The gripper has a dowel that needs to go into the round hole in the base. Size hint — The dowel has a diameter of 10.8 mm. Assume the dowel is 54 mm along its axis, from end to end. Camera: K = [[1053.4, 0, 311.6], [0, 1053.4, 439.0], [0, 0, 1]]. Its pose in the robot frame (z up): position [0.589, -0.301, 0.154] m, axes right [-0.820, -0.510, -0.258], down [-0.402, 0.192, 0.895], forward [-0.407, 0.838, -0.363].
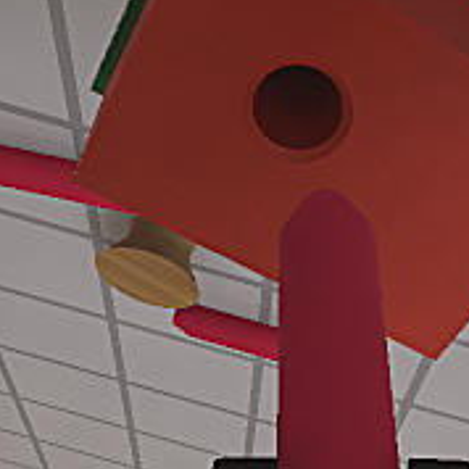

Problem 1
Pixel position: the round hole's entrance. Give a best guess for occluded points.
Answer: (297, 112)

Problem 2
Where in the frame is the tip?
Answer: (325, 210)

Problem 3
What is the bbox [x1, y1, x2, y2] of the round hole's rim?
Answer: [252, 69, 342, 154]

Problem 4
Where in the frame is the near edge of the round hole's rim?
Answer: (299, 68)

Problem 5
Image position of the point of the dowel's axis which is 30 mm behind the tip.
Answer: (334, 397)

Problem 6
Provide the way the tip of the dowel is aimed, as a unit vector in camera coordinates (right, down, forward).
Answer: [-0.02, -0.73, 0.68]

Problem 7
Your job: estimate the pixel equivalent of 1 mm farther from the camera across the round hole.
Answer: 7.2

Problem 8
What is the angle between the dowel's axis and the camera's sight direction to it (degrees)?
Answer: 35.0 deg

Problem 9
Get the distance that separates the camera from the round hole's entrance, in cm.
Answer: 14.4 cm

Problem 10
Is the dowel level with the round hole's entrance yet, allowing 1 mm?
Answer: no

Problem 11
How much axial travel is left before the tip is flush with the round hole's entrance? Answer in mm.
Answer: 24.9 mm

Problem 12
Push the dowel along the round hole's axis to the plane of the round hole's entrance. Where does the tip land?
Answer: (329, 109)

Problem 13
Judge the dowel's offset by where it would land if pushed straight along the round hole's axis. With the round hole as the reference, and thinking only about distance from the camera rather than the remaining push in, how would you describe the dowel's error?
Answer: Closer to the camera than the target

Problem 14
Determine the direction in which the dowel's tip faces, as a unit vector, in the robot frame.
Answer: [0.03, 0.44, -0.90]

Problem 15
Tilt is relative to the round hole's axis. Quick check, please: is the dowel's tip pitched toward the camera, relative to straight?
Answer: Yes

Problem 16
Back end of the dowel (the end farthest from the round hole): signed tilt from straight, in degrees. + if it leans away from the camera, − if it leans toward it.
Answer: 3.7°

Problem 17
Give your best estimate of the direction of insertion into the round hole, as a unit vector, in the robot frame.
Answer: [-0.04, 0.46, -0.89]

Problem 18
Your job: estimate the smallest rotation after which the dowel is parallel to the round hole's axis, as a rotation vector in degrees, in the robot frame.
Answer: [2, 4, 2]

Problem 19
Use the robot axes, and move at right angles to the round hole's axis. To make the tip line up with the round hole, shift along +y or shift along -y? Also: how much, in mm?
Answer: +y, 2.5 mm

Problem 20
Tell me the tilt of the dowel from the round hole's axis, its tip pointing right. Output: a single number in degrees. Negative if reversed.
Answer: -3.0

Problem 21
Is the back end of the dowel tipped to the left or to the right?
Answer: right

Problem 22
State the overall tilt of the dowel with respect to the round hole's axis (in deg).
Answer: 4.8 deg
